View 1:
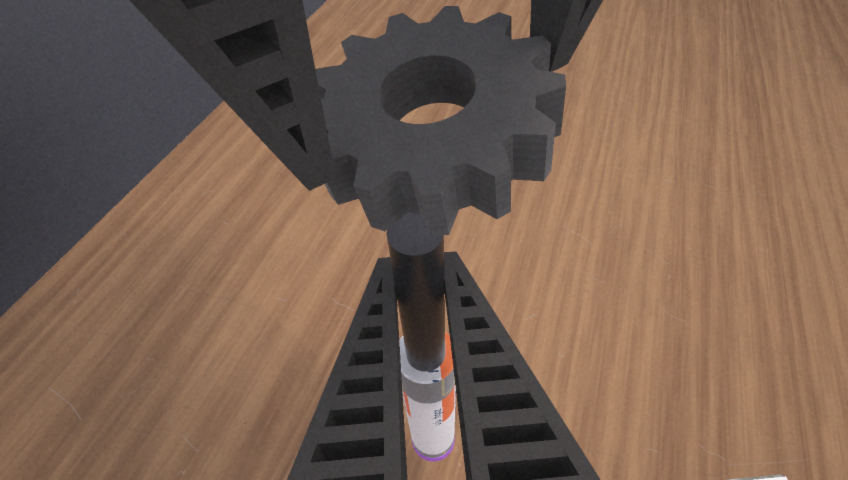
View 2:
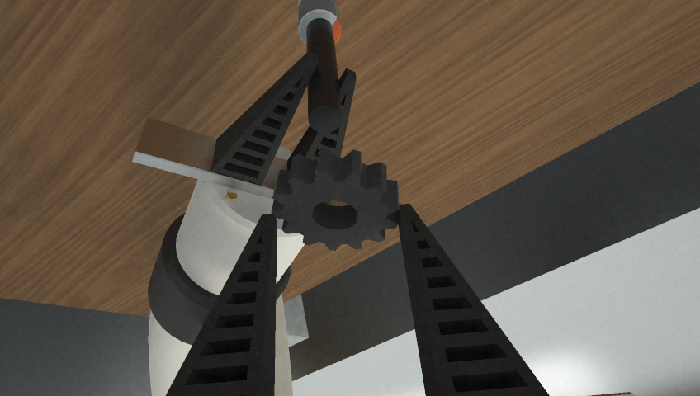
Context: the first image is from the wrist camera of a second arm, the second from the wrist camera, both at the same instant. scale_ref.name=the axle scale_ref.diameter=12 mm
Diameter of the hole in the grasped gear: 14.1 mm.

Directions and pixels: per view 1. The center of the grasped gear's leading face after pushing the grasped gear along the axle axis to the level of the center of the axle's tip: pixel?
[438, 243]

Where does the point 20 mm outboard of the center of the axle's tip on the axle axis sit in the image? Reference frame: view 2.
[327, 160]

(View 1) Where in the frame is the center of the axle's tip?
[415, 231]

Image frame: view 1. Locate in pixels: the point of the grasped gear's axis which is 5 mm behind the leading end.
[431, 110]

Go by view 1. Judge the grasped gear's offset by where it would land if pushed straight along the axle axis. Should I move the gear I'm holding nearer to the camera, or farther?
I should move it farther.

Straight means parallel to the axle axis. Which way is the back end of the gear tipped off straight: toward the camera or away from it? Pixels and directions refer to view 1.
The back end is tipped toward the camera.

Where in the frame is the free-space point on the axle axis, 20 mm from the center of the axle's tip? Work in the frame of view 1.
[409, 163]

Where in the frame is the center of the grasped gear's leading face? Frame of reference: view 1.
[435, 134]

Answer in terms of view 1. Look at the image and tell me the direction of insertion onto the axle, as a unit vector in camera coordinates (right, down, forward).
[0.04, 0.60, 0.80]

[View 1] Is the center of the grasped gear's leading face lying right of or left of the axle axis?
Right

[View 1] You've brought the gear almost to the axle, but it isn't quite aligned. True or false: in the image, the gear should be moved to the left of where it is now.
True

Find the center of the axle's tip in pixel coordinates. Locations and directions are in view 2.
[325, 119]

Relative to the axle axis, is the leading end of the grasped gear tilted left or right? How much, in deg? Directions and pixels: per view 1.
Right, 7 degrees

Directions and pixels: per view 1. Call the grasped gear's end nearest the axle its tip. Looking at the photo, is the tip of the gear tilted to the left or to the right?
To the right.

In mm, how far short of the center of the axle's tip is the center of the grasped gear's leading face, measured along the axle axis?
29.2 mm

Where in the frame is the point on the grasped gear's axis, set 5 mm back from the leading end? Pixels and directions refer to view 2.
[336, 204]

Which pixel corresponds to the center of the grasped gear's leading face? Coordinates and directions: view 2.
[337, 192]

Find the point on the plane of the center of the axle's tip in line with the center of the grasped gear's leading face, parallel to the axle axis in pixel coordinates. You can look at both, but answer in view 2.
[332, 130]

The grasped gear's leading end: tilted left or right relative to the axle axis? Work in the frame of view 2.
Right

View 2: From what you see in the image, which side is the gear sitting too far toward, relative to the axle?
The right

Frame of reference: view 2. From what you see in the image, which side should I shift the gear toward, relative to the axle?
The left
